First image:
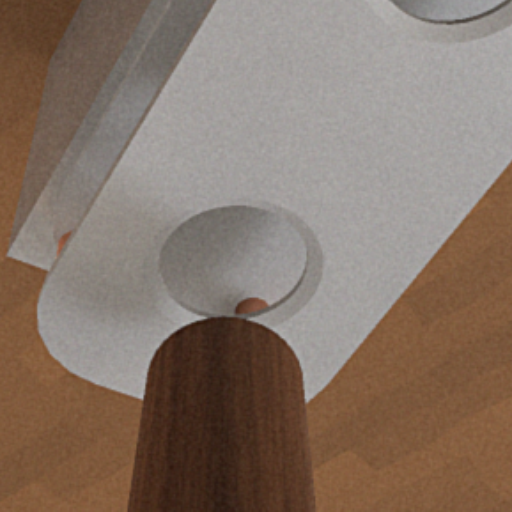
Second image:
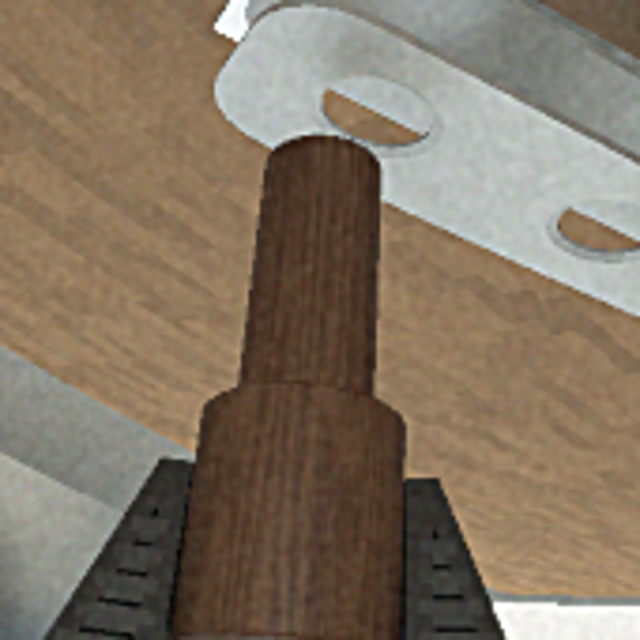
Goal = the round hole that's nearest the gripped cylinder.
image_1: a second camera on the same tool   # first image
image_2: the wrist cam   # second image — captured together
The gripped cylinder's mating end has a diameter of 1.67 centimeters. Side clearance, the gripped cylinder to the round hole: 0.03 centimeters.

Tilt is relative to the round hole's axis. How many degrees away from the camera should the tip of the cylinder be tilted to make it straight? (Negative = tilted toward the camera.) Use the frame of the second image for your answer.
-6°

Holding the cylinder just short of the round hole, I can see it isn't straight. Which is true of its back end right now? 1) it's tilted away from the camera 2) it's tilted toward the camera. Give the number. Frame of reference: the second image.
2

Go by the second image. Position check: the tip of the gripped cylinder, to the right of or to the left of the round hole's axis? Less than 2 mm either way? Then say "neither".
left

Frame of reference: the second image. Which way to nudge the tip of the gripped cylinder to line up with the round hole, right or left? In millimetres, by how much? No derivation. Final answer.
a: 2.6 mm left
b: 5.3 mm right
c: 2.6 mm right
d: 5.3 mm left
b

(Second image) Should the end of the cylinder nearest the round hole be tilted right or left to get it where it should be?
right
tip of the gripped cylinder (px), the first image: (224, 384)
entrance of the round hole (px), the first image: (233, 270)
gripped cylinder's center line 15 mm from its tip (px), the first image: (222, 492)
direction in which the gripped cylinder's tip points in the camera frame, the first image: [0.01, -0.30, 0.95]
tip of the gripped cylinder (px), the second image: (323, 171)
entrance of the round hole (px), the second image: (375, 118)
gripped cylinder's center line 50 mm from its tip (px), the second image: (296, 512)
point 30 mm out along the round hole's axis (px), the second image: (328, 295)
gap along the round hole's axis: 11.8 mm
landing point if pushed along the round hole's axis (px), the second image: (342, 106)
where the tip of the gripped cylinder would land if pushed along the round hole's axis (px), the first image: (219, 303)

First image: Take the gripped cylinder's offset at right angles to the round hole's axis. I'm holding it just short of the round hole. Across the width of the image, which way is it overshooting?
To the left.

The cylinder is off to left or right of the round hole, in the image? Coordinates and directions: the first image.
Left

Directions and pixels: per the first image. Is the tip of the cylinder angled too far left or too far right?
Too far right

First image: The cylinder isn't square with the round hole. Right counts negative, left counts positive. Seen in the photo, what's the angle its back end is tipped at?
3°
